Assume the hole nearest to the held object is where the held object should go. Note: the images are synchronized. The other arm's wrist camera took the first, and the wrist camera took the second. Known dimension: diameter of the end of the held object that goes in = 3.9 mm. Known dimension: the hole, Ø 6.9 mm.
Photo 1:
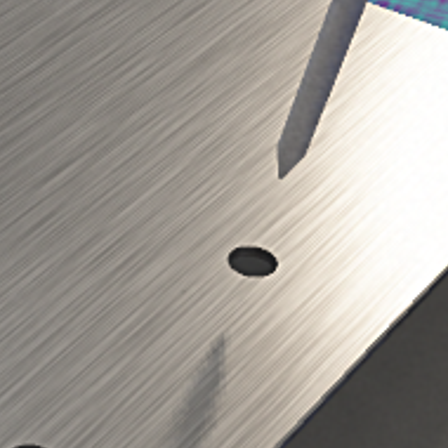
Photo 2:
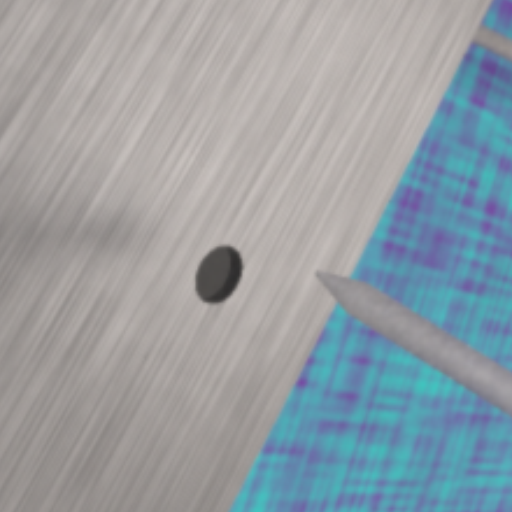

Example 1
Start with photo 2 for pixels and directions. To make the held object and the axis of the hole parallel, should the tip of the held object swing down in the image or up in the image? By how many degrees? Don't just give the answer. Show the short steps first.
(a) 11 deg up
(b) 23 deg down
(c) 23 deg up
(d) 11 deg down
Tip at (316, 272)
20 mm back along its center line: (459, 362)
If it were straight, that would be at (461, 322)
The difference has a component of 37.9 px down in the image
At about 9.7 px/mm, that's 37.9 / 9.7 = 3.9 mm
Its tail end leans asin(3.9 / 20) = 11° that way, so its tip points up in the image
Answer: d

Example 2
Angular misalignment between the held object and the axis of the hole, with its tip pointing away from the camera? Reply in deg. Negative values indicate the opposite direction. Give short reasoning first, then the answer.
If it were straight, the held object would be seen about 50° from end-on
It's seen about 61° from end-on
Its tail end leans 61 - 50 = 11° farther from the camera, so its tip points closer to the camera
Answer: -11
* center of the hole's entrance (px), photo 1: (252, 261)
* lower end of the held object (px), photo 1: (280, 177)
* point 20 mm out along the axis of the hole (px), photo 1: (274, 143)
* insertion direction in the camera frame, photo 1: [0.03, 0.74, 0.67]
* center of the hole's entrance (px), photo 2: (219, 274)
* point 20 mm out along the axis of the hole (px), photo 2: (353, 323)
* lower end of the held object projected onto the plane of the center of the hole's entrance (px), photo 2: (235, 244)
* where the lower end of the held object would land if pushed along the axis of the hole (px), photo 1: (267, 248)

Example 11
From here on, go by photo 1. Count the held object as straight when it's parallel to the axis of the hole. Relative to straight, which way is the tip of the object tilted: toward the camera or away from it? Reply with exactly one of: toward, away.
away

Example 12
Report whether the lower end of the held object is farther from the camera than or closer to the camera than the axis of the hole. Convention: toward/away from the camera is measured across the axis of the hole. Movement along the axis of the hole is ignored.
farther
